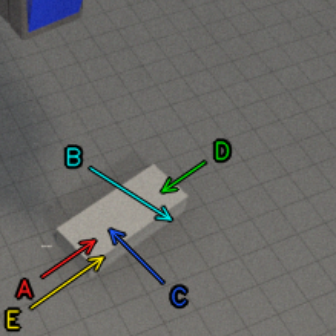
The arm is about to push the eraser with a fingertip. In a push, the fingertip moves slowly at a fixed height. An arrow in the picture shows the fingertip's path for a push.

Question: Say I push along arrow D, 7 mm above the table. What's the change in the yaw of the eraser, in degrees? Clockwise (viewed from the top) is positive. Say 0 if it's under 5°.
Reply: 0
